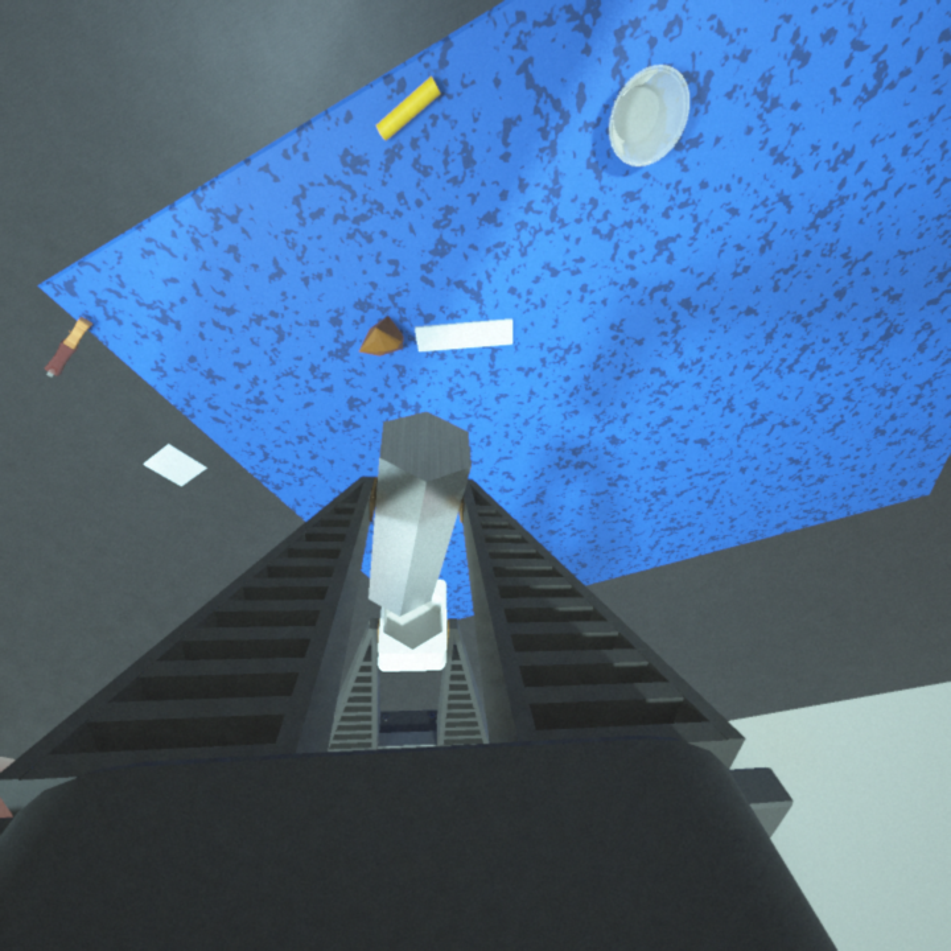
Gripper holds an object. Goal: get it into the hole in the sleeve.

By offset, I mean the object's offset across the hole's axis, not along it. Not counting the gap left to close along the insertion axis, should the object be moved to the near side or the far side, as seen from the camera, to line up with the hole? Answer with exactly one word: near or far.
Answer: near
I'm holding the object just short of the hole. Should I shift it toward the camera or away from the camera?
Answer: I should shift it toward the camera.
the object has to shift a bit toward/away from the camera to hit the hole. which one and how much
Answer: toward, 3.4 mm
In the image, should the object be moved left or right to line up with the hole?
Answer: Right
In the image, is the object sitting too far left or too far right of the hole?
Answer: Left
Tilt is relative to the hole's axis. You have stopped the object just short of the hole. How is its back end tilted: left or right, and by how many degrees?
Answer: Right, 5.8°
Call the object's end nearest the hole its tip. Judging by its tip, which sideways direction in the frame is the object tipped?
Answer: Left
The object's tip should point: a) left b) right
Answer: b
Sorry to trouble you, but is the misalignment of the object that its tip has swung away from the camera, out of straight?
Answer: No
